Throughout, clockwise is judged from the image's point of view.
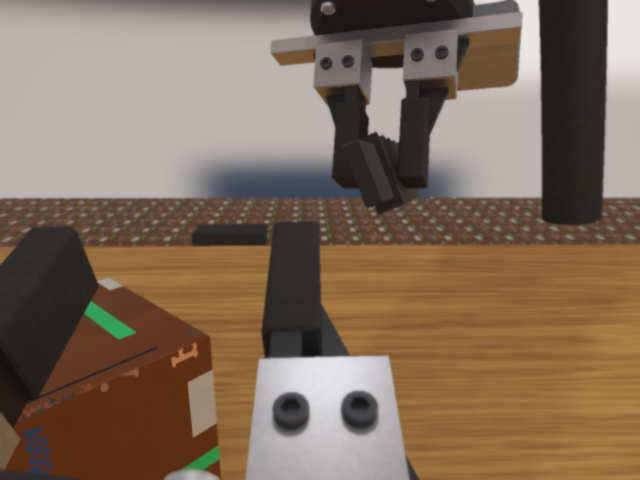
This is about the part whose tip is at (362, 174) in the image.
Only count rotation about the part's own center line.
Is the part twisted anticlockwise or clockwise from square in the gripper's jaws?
Anticlockwise
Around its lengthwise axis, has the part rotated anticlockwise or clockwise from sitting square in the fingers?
Anticlockwise
